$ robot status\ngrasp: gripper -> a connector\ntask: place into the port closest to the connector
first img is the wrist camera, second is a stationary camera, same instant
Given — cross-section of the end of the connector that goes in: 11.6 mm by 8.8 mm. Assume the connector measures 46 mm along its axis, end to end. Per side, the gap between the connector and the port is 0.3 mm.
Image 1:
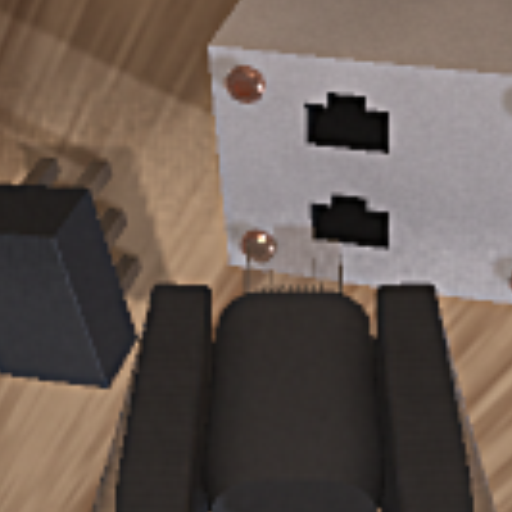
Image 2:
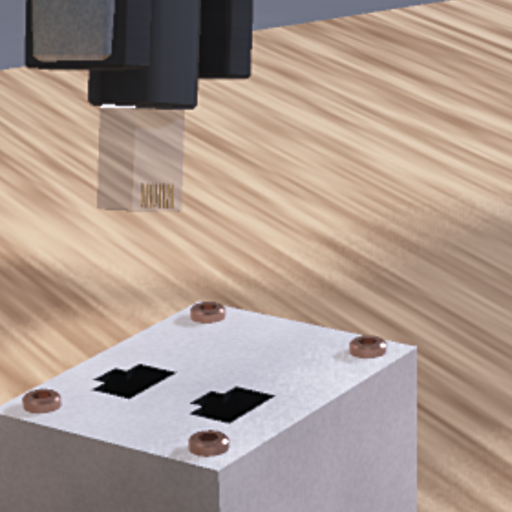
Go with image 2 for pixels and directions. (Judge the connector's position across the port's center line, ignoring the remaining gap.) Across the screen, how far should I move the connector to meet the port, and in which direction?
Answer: 2.0 mm to the left
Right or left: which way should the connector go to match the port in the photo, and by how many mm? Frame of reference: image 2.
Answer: Left, 2.0 mm
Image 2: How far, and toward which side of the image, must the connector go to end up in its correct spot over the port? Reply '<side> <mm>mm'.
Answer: left 2.0mm
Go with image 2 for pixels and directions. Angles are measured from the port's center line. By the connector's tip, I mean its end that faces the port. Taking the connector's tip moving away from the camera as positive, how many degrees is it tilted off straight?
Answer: -17°
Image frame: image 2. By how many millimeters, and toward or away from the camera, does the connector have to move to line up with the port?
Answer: 1.7 mm away from the camera.
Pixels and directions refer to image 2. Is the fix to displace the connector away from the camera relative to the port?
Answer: Yes
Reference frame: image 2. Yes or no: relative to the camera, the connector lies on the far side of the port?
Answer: No
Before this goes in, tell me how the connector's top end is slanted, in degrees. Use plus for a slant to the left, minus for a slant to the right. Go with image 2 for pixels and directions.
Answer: -5°
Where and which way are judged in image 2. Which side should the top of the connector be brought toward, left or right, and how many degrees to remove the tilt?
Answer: Left, 5°
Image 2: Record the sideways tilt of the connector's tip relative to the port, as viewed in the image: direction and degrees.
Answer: Left, 5°
